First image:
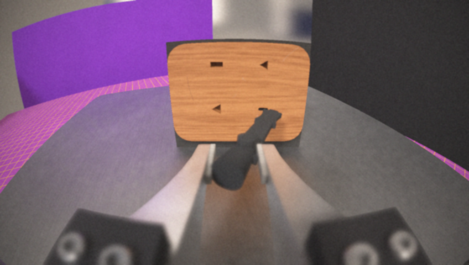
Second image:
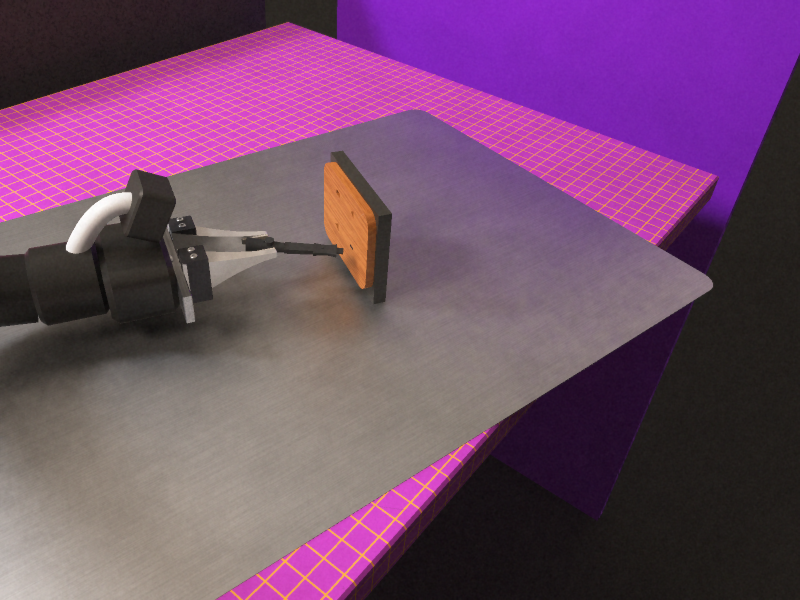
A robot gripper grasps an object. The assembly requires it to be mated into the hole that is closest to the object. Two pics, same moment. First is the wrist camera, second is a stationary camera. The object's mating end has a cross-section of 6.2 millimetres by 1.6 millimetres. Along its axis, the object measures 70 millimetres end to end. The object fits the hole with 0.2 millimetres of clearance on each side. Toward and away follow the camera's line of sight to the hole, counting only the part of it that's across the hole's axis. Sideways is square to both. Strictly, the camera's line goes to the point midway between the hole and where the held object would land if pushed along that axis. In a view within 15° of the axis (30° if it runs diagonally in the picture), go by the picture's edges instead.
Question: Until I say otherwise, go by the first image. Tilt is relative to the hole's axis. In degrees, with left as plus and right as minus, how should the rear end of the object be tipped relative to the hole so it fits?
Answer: -19°
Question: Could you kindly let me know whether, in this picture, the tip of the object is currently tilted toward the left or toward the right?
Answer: The tip is tilted toward the right.
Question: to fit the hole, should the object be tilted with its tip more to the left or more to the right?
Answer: left
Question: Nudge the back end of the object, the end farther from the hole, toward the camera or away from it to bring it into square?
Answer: Away from it
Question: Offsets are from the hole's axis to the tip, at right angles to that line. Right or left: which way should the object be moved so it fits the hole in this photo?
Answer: left
